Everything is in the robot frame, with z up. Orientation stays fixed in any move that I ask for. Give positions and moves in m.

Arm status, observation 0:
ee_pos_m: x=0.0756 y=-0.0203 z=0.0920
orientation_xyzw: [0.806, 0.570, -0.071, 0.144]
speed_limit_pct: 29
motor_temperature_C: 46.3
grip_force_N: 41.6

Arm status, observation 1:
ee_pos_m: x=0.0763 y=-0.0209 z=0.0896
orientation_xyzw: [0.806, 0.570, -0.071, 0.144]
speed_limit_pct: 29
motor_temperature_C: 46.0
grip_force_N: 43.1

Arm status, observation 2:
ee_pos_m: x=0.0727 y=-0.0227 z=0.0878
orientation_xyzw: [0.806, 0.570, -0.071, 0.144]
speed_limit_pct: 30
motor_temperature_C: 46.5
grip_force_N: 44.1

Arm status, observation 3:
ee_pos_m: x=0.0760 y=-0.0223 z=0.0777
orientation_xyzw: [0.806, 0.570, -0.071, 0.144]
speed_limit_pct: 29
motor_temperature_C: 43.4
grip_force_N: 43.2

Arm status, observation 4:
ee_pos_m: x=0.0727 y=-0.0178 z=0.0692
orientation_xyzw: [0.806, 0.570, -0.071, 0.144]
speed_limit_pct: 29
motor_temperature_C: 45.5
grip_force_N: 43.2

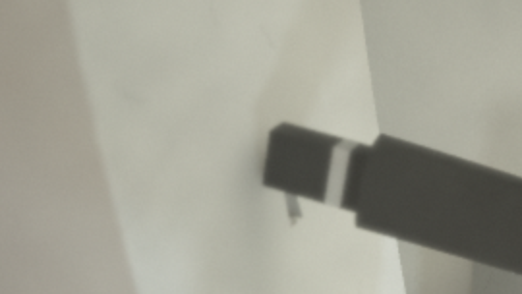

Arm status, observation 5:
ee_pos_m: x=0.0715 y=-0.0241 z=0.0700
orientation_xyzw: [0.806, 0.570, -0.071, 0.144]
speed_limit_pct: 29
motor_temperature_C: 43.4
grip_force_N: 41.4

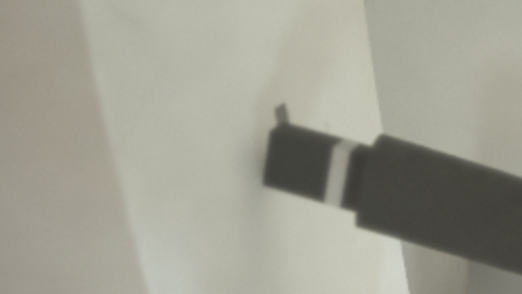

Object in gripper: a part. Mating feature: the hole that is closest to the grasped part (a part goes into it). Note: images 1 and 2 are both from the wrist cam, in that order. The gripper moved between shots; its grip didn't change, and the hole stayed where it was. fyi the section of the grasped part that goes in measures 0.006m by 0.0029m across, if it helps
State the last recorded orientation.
[0.806, 0.570, -0.071, 0.144]

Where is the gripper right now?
x=0.0715 y=-0.0241 z=0.0700
